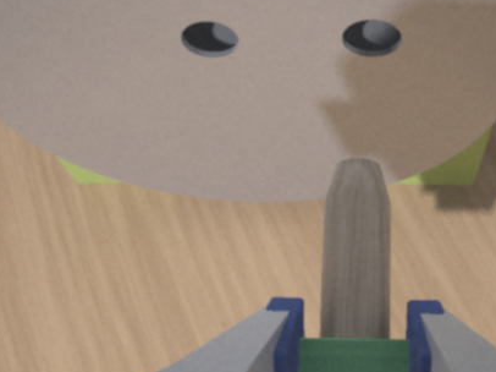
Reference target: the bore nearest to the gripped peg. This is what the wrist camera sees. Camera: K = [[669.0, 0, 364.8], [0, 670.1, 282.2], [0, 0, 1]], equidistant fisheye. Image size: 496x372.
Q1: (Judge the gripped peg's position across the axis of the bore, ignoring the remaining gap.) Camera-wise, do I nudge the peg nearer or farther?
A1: nearer
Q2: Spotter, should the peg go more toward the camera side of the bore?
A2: Yes
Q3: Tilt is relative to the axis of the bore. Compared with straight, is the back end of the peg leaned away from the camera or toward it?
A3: Away from the camera
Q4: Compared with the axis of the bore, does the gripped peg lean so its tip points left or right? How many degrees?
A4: 0°
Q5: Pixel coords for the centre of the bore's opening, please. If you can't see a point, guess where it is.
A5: (371, 38)
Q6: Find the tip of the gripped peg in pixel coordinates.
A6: (358, 167)
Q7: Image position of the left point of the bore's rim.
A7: (341, 38)
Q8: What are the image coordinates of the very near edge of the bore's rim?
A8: (372, 19)
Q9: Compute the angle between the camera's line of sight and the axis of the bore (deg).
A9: 51°
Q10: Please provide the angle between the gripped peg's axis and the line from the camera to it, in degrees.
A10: 65°
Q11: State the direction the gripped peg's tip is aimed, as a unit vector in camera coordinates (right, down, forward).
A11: [0.01, -0.97, 0.26]
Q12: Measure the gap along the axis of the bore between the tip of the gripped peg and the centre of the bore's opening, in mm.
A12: 35.4 mm
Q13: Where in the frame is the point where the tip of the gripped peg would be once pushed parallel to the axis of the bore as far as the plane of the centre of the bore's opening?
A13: (361, 41)
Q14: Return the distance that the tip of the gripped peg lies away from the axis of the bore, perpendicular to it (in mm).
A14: 2.8 mm
